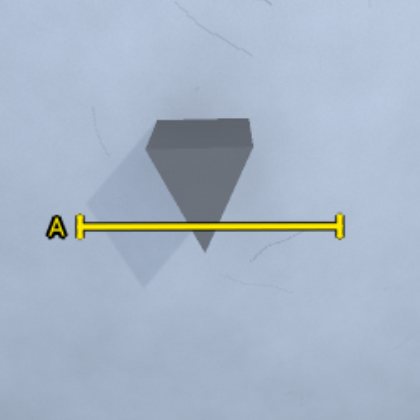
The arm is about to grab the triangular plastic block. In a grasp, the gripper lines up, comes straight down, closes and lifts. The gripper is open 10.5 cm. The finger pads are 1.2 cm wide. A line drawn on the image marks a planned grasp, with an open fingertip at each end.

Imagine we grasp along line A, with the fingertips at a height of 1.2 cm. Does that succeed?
Yes
